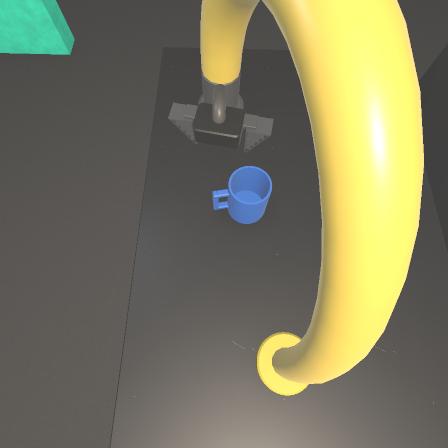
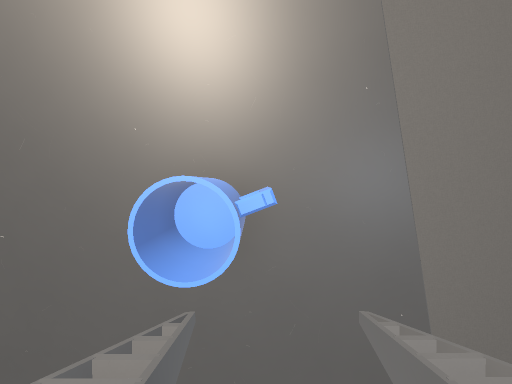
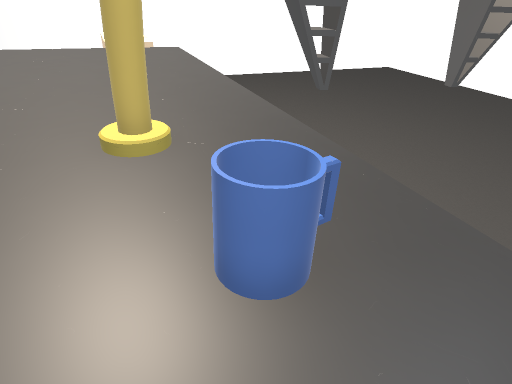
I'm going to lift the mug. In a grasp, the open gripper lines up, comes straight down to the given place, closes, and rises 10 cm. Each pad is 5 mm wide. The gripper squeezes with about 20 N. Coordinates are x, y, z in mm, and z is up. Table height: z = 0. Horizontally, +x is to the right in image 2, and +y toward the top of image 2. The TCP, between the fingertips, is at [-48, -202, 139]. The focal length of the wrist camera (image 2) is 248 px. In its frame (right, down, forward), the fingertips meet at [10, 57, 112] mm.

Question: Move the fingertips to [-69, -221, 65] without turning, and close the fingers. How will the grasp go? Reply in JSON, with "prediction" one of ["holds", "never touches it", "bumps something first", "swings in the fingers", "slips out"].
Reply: {"prediction": "never touches it"}

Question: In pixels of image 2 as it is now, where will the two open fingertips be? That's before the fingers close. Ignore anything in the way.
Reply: [191, 287] and [290, 287]
